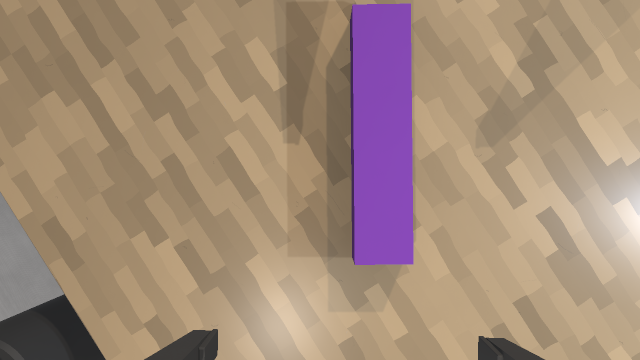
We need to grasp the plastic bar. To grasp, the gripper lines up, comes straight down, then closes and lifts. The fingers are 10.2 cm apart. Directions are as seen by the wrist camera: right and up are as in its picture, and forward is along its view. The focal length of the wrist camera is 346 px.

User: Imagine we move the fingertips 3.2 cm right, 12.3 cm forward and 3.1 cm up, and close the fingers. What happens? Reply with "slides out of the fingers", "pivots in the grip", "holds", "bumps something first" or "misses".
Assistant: holds

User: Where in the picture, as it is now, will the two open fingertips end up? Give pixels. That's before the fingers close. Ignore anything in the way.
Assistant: (309, 223) and (445, 226)

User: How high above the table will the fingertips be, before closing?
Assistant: 2.1 cm

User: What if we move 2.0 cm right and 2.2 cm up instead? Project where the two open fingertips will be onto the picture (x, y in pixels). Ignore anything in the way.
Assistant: (268, 285) and (528, 292)
